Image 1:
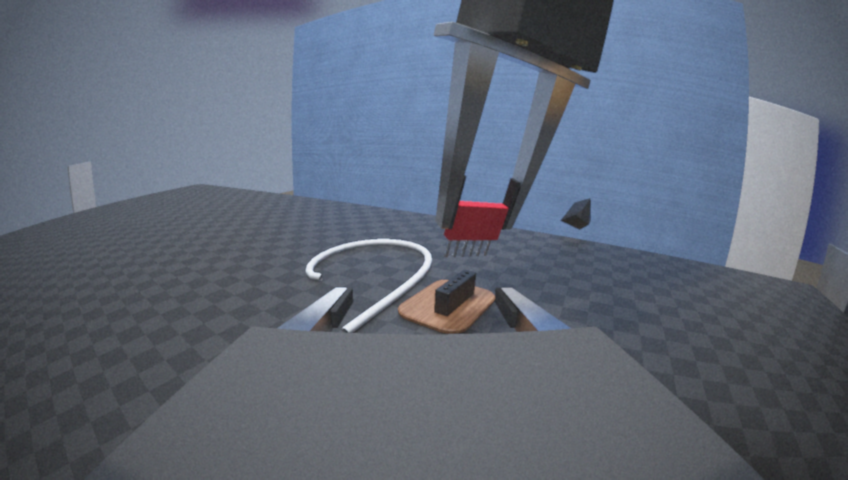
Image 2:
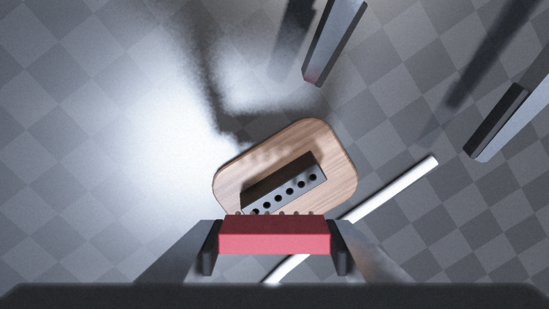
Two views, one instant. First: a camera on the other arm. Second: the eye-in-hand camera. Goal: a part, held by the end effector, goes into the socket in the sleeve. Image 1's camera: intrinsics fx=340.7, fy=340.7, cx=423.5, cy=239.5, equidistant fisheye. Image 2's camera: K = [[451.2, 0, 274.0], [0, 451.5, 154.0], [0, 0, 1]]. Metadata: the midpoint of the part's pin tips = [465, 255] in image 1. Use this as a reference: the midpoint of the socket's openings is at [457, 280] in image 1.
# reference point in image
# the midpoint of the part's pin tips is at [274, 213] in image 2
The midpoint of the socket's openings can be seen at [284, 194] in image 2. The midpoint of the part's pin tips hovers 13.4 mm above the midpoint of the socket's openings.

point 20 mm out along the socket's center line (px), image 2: [291, 221]
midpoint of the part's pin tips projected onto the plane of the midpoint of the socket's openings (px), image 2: [270, 196]
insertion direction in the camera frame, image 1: [-0.03, 0.95, 0.30]
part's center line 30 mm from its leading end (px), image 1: [481, 205]
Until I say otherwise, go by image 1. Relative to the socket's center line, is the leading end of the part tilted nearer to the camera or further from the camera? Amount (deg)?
further, 7°
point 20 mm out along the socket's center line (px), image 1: [459, 245]
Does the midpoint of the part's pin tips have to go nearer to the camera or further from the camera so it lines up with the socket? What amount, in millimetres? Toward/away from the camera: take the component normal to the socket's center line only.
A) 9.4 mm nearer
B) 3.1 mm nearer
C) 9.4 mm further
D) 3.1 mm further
B
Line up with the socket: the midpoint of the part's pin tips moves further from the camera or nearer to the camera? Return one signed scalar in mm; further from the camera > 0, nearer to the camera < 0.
-3.1
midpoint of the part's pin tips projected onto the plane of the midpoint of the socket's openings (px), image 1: [464, 278]
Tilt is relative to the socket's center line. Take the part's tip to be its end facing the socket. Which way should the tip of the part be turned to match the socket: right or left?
Right
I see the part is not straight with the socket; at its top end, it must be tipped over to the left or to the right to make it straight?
It must be tipped to the left.
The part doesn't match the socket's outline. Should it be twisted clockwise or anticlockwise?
anticlockwise
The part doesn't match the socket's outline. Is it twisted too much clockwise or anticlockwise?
clockwise
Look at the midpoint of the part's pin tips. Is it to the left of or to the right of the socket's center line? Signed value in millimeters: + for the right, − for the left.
3.9
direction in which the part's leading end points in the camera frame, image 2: [0.00, -0.15, 0.99]
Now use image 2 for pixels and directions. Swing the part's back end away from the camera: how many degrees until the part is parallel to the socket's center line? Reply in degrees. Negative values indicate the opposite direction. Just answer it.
14
